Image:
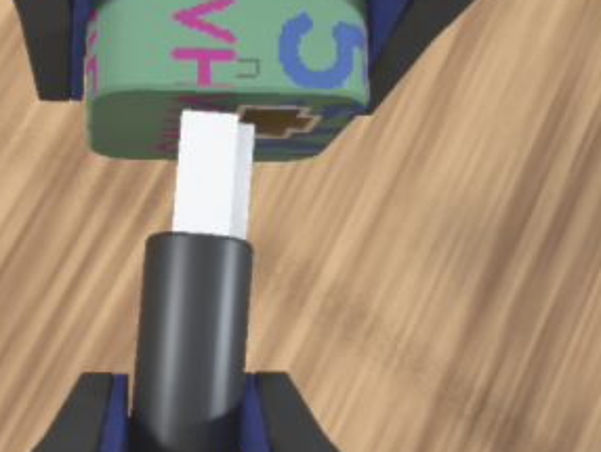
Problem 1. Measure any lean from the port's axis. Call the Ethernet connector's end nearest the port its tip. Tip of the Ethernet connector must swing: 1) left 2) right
1
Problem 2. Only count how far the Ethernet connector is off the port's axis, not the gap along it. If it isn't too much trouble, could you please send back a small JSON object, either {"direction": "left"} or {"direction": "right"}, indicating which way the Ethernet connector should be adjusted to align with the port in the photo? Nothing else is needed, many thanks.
{"direction": "right"}
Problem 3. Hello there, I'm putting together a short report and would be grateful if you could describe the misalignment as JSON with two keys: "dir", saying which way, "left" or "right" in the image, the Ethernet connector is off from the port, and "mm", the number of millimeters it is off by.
{"dir": "left", "mm": 7.2}
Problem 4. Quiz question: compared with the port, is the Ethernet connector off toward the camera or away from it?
Toward it
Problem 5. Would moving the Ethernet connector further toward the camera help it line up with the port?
No
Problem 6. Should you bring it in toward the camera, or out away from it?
Out away from it
